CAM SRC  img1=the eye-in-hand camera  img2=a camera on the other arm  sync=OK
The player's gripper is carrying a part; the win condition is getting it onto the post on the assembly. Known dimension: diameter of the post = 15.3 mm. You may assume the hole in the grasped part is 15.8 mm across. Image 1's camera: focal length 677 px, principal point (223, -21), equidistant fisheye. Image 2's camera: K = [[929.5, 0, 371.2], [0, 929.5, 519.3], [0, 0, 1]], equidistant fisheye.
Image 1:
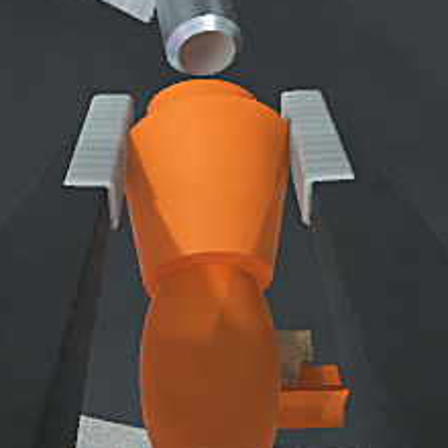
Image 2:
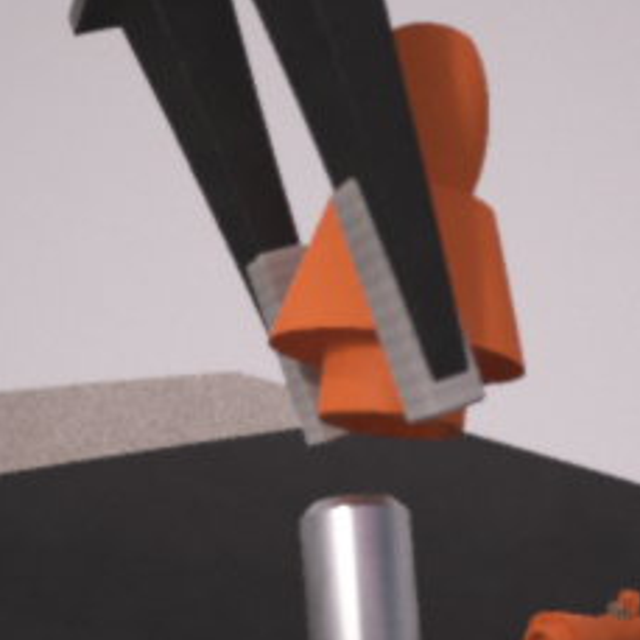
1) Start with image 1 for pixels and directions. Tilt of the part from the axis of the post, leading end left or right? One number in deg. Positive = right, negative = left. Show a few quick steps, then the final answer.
Leading end at (203, 113)
50 mm back along its center line: (210, 380)
If it were straight, that would be at (271, 359)
The difference has a component of 66.8 px left
At about 6.98 px/mm, that's 66.8 / 6.98 = 9.6 mm
Its tail end leans asin(9.6 / 50) = 11° that way, so its leading end points right
=> 11
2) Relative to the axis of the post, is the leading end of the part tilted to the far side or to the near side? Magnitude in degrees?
6° to the near side
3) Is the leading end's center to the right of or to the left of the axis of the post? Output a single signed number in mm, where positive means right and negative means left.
-3.6
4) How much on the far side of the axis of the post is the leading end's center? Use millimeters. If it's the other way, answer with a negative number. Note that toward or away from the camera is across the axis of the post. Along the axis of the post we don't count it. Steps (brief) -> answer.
Image 1: leading end at (203, 113), post at (206, 53)
Image 2: leading end at (390, 426), post at (353, 502)
Let g be the gap along the axis, d the offset away from image 1's camera, and s the offset to the right in image 1
s ≈ -3.6 mm
In image 1 it looks 10.7 mm out along the axis: 0.67 g + 0.74 d + 0.02 s = 10.7
In image 2 it looks 10.3 mm out along the axis: 0.98 g - 0.11 d - 0.15 s = 10.3
Solving: g = 10.5 mm, d = 5.0 mm
=> 5.0
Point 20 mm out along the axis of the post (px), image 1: (228, 128)
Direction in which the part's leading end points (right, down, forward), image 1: [-0.04, -0.67, 0.74]
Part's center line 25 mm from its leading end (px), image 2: (407, 261)
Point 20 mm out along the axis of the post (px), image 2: (341, 367)
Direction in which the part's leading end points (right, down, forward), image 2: [-0.11, 0.99, -0.07]
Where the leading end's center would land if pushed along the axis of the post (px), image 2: (396, 498)
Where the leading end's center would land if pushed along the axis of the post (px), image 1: (193, 76)
